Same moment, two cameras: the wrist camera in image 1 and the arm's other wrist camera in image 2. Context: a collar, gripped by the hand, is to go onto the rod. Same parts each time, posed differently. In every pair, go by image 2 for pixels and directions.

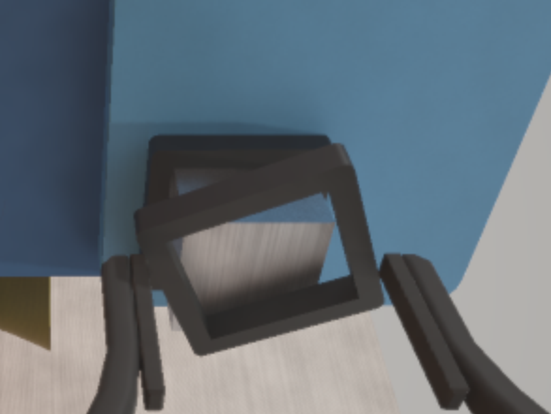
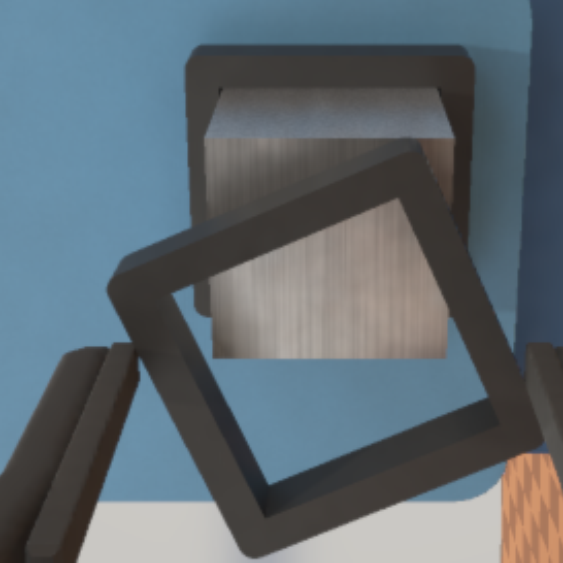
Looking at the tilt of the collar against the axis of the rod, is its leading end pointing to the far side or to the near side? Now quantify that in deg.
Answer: 5° to the far side
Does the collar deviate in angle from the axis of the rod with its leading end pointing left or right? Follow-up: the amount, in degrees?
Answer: 0°
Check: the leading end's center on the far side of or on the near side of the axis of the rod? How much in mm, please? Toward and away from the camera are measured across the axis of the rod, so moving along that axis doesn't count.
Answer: 7.9 mm to the far side
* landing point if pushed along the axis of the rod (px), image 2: [329, 327]

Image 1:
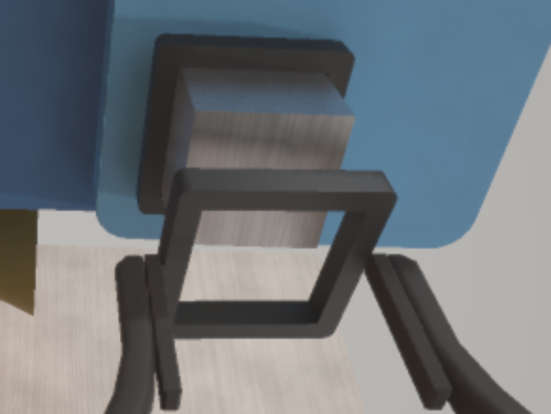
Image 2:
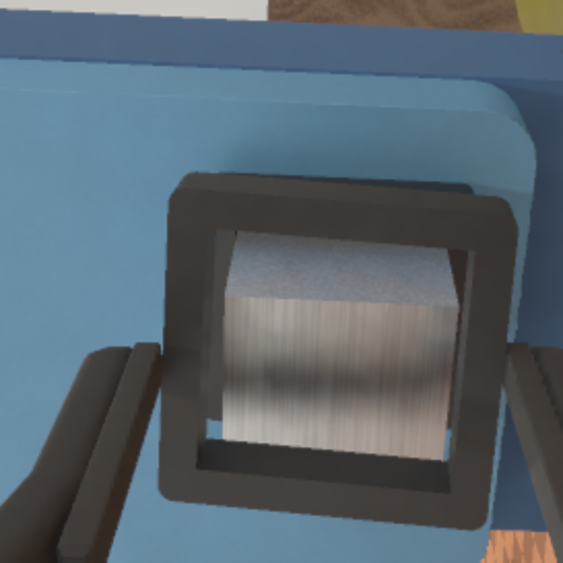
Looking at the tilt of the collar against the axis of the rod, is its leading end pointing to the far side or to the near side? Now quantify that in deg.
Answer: 8° to the far side
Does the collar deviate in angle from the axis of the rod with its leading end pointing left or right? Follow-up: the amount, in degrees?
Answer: 3° right
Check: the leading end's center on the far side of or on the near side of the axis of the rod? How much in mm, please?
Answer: 9.5 mm to the near side
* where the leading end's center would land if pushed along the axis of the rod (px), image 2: [334, 318]

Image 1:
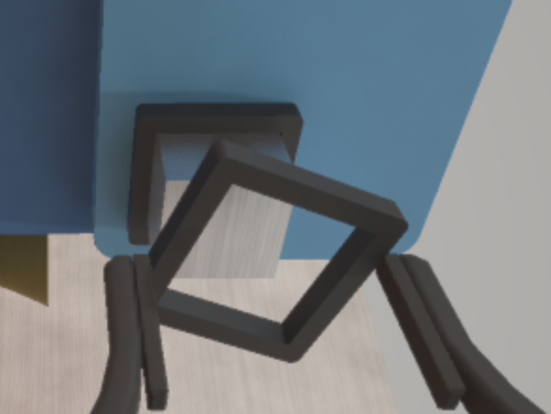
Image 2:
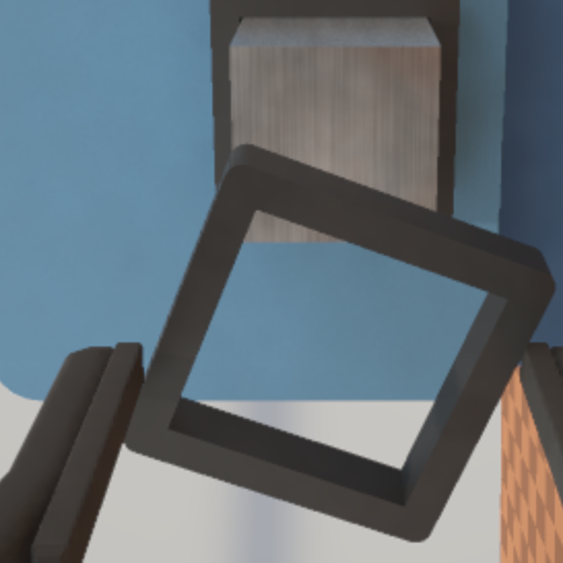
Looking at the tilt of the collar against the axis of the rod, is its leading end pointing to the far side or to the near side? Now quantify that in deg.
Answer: 3° to the near side
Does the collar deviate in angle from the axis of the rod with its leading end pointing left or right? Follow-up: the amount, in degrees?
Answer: 0°
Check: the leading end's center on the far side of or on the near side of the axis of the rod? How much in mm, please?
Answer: 12.1 mm to the far side
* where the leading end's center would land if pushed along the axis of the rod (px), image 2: [333, 248]

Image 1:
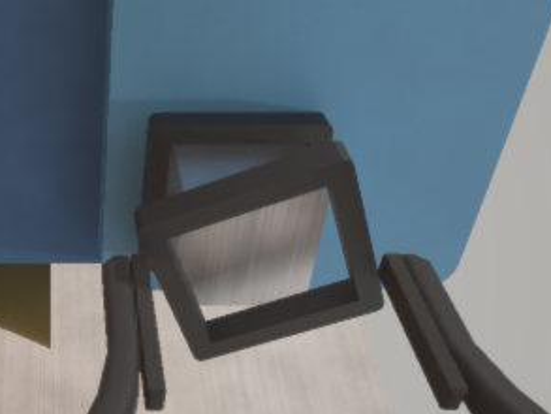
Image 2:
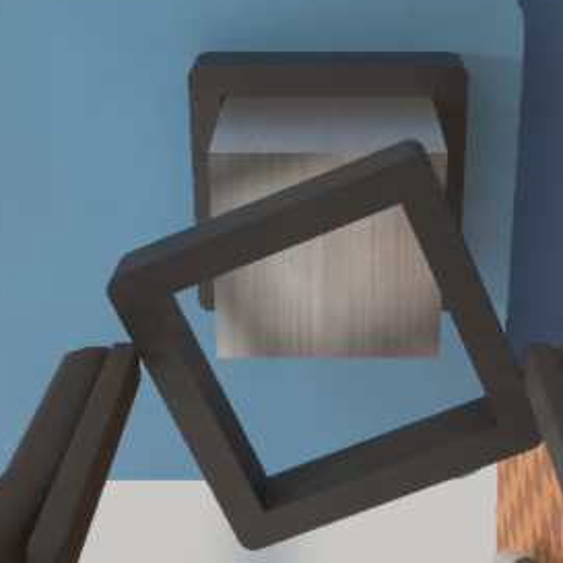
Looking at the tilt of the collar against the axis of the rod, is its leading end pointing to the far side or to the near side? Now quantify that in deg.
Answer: 4° to the far side
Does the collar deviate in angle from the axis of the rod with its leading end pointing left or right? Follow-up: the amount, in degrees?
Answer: 0°
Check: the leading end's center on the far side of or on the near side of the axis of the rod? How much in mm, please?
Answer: 4.8 mm to the far side
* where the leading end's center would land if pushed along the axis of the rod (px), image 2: [330, 301]
